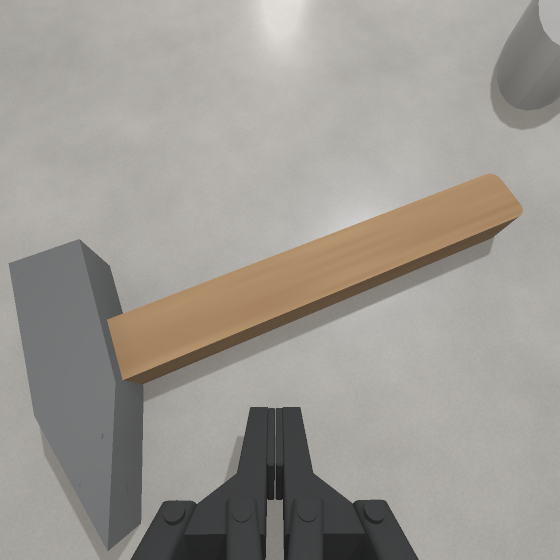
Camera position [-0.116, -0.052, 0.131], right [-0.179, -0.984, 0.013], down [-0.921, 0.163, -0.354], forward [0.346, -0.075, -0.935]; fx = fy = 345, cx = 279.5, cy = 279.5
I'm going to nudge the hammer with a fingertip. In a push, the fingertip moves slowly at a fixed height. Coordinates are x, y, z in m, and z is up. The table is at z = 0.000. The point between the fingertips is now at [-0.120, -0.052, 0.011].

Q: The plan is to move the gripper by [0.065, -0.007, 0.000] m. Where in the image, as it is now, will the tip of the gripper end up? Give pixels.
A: [264, 240]

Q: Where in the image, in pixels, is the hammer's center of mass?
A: [112, 347]

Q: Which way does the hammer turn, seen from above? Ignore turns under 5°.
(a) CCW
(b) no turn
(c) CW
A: a
